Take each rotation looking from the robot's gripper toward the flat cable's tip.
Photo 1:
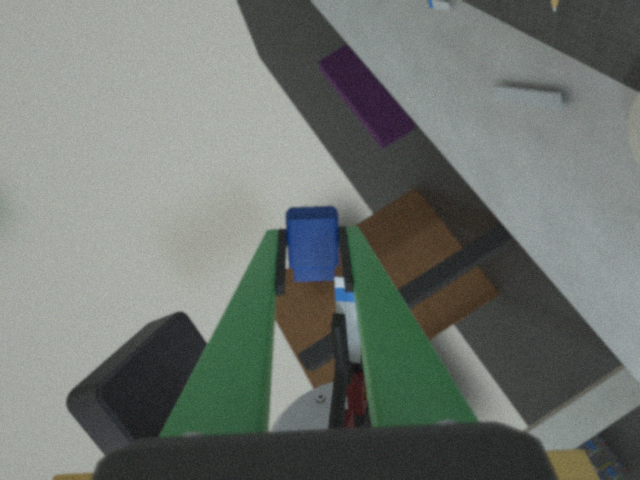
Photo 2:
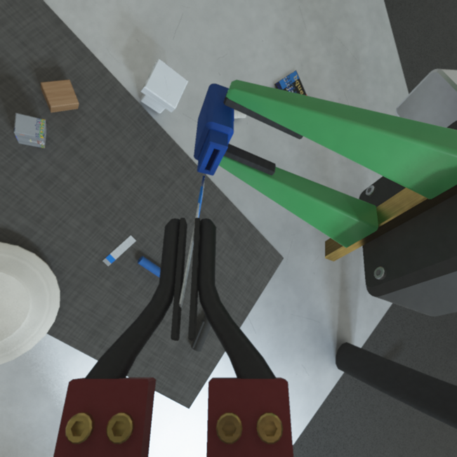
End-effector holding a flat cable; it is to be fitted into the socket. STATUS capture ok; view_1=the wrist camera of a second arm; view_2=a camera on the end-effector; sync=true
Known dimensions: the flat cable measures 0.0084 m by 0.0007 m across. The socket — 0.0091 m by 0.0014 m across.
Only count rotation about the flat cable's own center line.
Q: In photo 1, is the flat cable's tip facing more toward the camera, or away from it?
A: Toward
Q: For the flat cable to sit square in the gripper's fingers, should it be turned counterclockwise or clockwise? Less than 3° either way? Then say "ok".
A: Counterclockwise
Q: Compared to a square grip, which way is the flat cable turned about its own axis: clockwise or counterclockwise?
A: Clockwise
